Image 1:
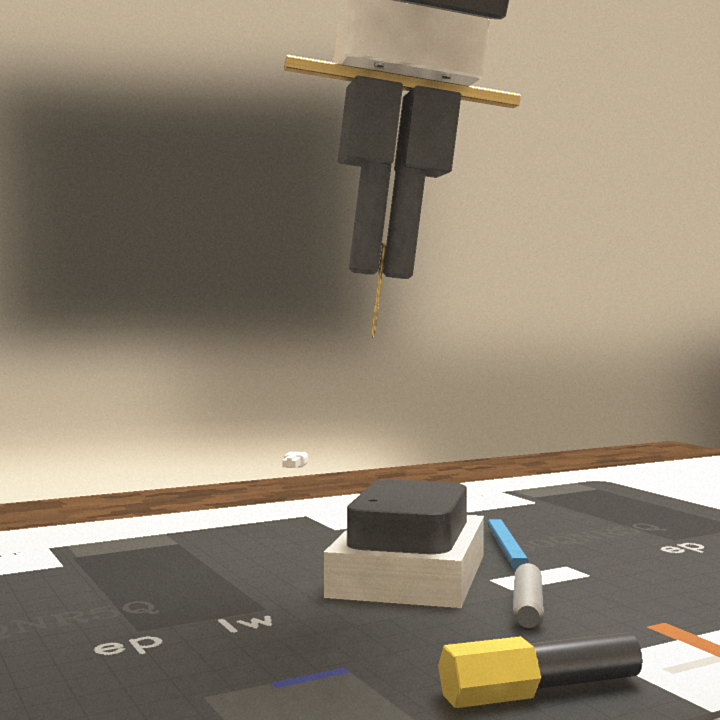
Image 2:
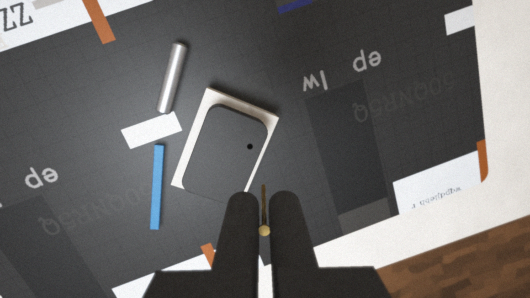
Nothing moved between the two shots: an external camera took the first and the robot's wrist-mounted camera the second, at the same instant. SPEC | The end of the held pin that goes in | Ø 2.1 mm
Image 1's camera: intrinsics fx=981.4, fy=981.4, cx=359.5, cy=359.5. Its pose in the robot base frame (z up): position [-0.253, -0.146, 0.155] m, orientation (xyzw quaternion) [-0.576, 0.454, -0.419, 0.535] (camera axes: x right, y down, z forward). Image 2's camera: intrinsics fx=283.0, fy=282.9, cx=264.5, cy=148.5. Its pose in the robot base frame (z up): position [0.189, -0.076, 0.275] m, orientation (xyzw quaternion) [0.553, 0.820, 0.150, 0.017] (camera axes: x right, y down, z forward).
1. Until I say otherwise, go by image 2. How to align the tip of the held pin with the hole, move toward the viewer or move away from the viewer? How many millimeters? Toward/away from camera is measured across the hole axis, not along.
away, 0.8 mm

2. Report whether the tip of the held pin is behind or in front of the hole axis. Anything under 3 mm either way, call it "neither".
neither

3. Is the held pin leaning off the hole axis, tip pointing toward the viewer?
no

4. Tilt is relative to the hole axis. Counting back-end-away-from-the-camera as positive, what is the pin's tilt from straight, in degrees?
-3 degrees

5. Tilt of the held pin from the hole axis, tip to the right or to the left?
right

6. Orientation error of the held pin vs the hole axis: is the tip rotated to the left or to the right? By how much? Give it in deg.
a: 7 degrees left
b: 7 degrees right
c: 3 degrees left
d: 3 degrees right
b
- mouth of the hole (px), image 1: [372, 500]
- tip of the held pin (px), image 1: [372, 337]
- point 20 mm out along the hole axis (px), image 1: [372, 462]
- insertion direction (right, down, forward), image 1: [0.00, 1.00, 0.07]
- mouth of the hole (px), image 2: [249, 146]
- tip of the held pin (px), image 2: [263, 183]
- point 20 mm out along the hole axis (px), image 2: [252, 153]
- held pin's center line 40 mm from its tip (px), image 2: [264, 219]
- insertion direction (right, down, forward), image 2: [-0.14, -0.26, 0.95]
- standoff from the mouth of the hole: 84.8 mm
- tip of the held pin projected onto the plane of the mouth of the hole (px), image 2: [250, 145]
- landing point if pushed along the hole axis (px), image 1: [372, 500]
